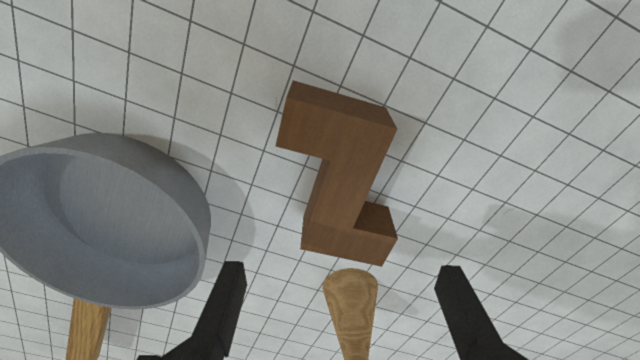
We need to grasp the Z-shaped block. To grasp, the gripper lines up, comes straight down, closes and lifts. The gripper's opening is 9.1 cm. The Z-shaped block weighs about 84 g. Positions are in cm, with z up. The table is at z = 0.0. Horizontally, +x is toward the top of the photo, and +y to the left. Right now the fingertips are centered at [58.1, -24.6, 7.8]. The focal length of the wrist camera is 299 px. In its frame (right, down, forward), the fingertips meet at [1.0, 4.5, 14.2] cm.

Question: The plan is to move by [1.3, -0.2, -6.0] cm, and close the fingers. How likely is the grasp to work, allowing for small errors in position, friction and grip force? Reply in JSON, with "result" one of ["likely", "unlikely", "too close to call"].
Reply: {"result": "likely"}

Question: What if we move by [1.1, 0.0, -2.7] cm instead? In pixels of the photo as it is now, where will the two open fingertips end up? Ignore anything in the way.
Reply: [254, 219] and [425, 222]

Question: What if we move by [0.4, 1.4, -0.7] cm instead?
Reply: [219, 255] and [405, 258]
